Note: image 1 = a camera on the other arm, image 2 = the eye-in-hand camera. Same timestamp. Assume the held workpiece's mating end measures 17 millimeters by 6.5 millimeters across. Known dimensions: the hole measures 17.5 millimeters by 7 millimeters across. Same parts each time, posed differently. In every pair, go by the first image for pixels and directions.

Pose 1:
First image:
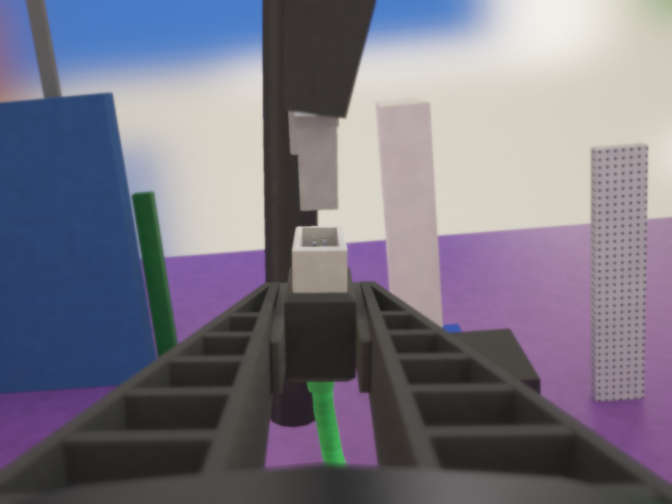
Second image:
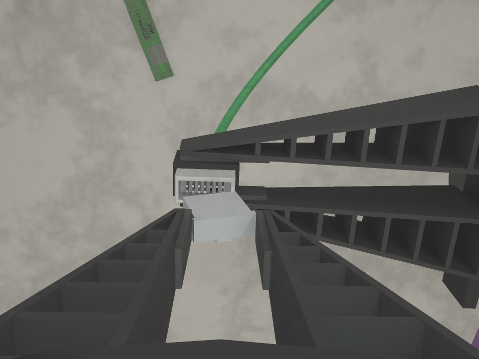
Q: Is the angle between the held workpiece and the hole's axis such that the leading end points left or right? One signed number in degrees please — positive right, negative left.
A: 1
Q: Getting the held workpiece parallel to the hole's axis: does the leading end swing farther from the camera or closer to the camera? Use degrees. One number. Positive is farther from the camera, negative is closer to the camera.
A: -18
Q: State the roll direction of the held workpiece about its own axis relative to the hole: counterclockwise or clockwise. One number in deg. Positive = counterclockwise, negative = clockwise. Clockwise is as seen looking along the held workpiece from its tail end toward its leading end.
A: 1
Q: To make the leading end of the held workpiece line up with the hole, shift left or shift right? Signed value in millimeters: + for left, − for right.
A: -0.1
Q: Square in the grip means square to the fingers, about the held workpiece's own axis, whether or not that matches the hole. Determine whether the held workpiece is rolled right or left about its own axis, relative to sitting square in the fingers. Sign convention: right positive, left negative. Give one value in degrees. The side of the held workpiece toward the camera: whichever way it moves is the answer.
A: 0

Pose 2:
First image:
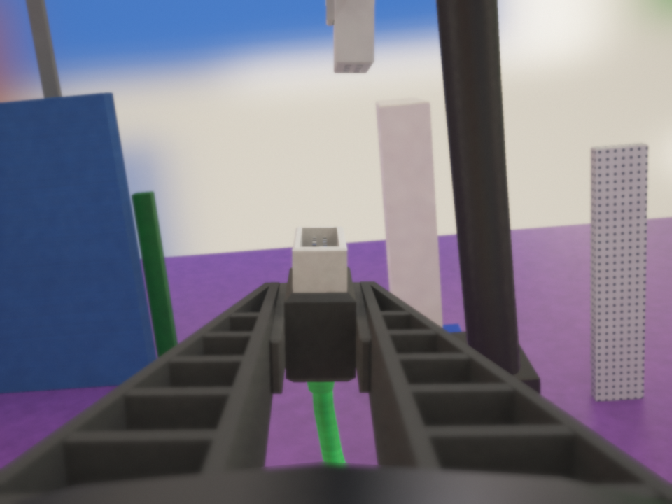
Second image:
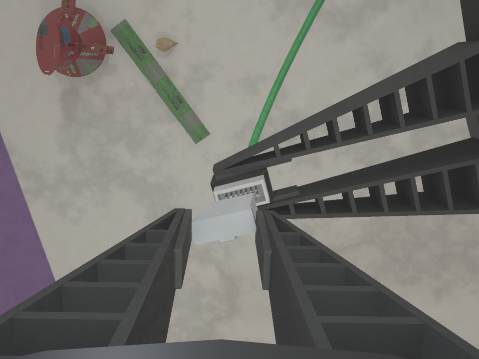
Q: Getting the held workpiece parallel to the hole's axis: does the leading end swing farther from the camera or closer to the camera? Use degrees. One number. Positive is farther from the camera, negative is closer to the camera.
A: 4
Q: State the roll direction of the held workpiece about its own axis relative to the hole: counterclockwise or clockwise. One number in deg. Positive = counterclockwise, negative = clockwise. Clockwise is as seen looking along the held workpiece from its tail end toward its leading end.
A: 0
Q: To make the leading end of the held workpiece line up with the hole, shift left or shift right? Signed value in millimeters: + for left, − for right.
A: 6.1
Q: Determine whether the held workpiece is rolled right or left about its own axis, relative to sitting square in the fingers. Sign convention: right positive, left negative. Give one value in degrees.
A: 17

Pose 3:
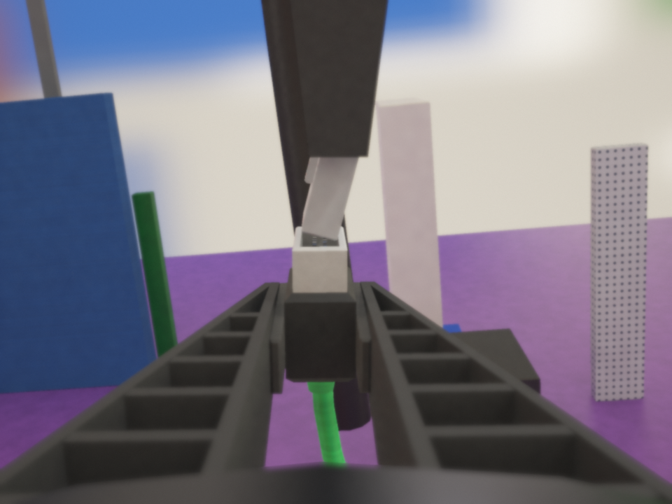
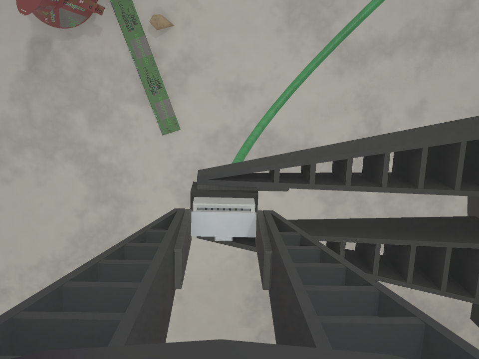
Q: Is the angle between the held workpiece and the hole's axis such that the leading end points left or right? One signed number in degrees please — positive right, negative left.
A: -15
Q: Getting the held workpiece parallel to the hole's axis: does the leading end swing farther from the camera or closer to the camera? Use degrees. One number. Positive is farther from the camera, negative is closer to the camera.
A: -1
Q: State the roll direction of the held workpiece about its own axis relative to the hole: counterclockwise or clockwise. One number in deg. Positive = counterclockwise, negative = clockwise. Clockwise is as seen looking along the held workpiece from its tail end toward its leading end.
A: 0
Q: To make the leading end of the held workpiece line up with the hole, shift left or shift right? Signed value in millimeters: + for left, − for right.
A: -0.1
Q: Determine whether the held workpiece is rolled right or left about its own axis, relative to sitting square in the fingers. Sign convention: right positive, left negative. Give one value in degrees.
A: 0

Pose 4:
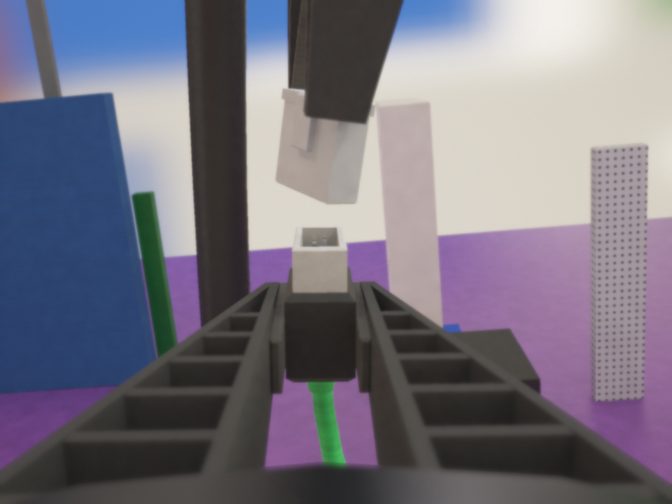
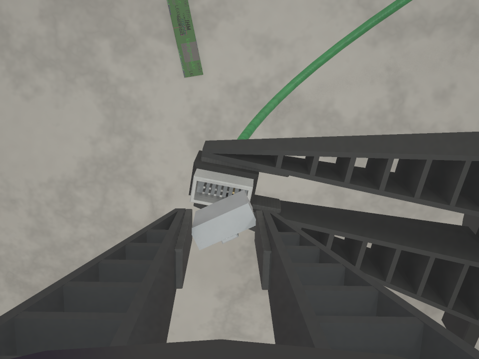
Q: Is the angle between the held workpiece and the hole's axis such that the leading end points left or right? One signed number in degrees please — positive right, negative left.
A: -8
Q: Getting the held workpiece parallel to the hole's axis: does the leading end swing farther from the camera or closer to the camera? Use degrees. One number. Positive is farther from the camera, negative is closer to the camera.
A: -3
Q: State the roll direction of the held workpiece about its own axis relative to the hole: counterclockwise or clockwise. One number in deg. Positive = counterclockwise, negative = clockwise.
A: 35
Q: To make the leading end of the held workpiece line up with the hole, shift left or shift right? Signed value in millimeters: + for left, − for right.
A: -0.9
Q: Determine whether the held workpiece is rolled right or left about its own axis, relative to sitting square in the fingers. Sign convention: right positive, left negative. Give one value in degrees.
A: 26
